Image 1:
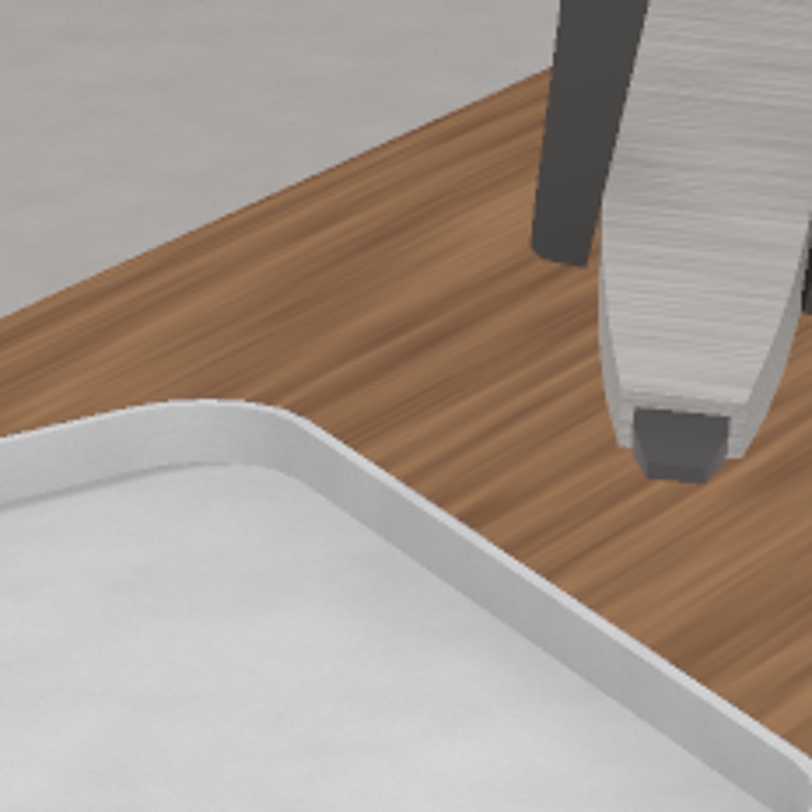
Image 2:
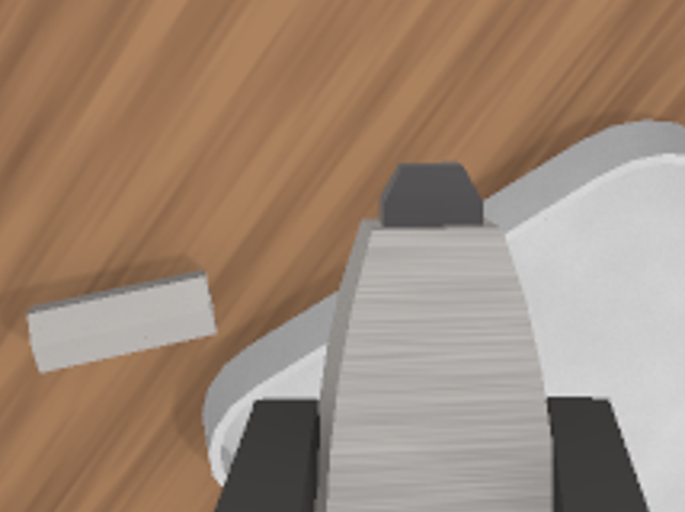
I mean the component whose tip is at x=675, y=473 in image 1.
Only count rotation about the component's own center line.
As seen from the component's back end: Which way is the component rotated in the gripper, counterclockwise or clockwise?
Clockwise
